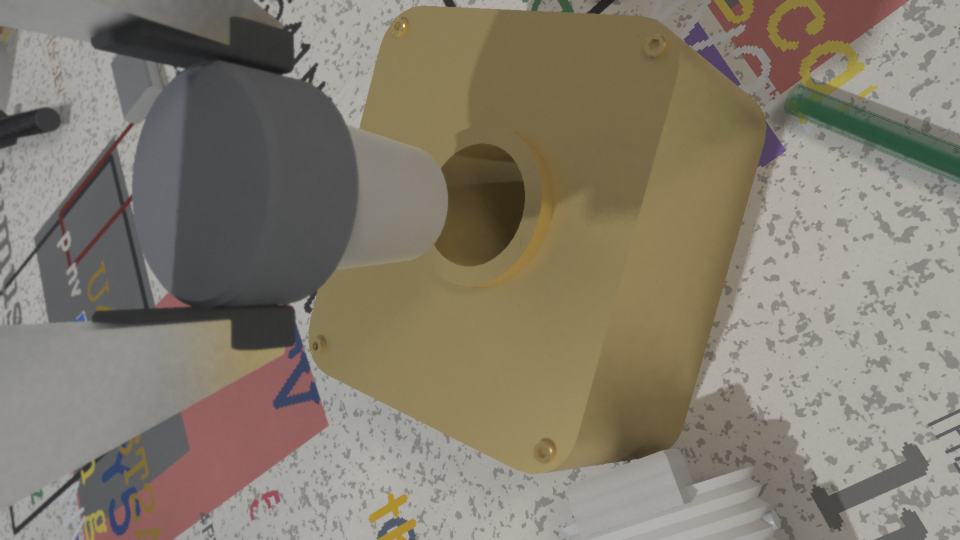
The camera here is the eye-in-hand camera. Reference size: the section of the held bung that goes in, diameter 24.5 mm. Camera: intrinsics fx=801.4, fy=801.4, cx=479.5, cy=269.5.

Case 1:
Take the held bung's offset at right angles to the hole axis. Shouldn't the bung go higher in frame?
Yes
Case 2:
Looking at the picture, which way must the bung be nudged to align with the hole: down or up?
Up
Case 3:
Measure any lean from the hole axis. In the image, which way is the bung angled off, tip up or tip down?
Tip up
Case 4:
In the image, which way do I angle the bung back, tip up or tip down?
Tip down
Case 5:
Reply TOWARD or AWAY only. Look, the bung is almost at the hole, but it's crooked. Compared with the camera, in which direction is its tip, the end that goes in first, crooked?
AWAY
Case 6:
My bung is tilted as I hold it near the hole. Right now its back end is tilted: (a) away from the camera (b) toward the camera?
b
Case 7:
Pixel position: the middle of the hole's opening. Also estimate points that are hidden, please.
(473, 204)
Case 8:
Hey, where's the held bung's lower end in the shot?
(403, 203)
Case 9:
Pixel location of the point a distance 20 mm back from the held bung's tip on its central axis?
(318, 195)
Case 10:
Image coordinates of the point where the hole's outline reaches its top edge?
(490, 144)
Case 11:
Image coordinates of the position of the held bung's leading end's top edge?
(414, 146)
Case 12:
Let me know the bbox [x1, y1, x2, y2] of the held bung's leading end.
[363, 145, 447, 260]
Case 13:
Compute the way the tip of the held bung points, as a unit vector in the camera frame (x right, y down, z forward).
[0.60, 0.00, 0.80]
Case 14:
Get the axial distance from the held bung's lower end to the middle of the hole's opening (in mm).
20.0
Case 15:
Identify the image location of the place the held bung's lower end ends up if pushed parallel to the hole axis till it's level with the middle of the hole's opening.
(471, 221)
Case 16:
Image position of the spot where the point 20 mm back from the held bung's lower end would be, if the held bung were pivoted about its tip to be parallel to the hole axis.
(318, 180)
